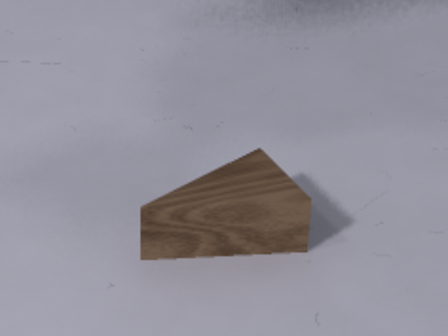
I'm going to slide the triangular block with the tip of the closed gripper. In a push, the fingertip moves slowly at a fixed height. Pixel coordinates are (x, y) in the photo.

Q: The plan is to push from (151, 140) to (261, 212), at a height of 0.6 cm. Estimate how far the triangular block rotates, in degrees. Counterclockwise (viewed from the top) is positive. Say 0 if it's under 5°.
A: -54

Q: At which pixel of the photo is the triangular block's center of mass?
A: (236, 210)
